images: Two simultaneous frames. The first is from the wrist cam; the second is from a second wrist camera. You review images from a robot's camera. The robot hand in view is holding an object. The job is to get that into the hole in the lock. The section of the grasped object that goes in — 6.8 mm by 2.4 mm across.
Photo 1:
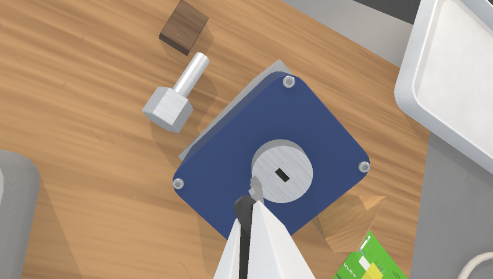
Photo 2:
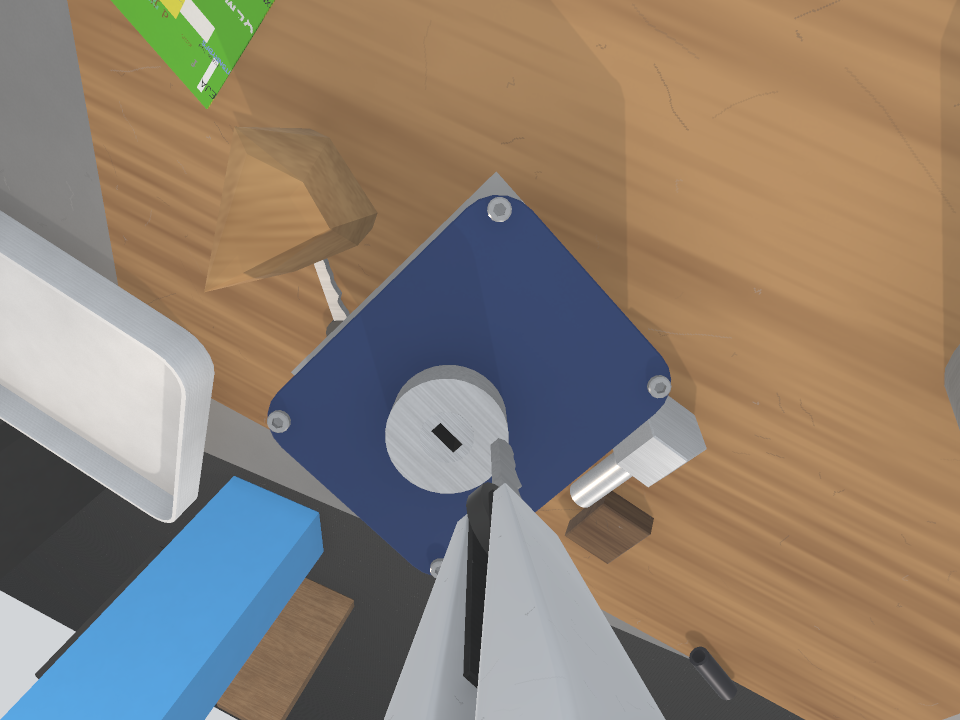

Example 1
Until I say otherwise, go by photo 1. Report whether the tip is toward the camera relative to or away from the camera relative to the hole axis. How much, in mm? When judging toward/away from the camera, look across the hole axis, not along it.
toward, 2.9 mm

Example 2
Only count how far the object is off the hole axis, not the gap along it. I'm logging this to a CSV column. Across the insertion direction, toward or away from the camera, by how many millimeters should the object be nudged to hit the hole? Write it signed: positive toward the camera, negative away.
-2.9
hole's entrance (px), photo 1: (282, 175)
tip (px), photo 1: (254, 178)
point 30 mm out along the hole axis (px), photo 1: (291, 205)
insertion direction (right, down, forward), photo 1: [0.00, -0.26, 0.96]
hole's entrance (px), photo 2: (446, 437)
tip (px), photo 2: (504, 446)
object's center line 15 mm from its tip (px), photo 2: (507, 476)
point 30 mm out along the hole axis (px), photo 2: (438, 500)
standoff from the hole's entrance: 4.4 mm
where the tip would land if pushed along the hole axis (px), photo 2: (503, 438)
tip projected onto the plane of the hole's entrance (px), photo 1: (254, 174)
